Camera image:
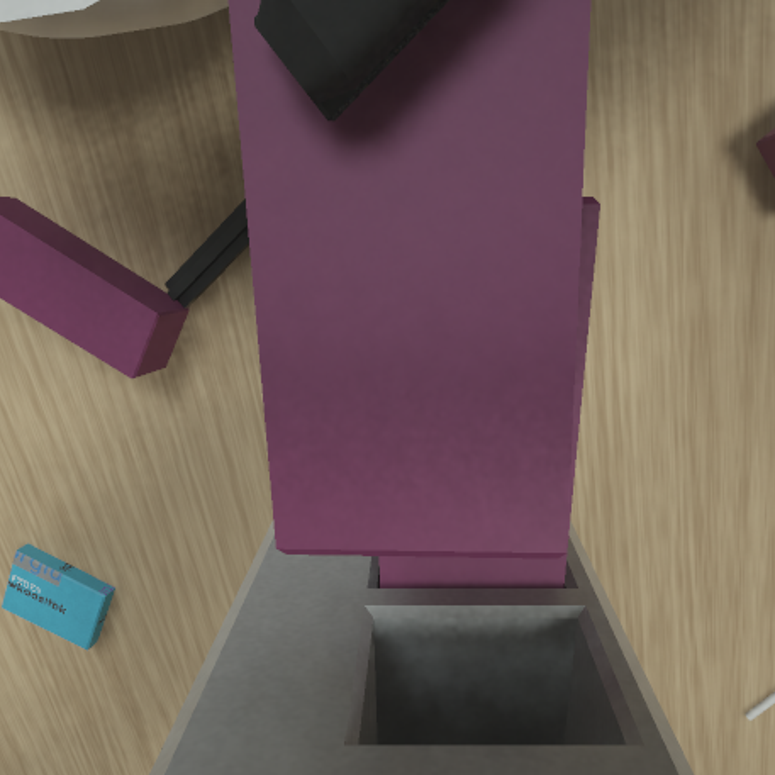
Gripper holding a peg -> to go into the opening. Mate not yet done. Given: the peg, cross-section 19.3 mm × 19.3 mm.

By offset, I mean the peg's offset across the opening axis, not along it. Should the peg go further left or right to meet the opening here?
right
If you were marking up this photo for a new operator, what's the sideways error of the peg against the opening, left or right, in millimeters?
Left, 4 mm
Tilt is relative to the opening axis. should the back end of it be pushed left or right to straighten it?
right
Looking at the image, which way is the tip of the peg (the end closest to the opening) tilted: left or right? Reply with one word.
right
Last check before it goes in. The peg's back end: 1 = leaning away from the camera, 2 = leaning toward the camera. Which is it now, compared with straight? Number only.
1
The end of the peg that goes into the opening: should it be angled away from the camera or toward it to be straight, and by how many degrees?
Away from the camera, 8°
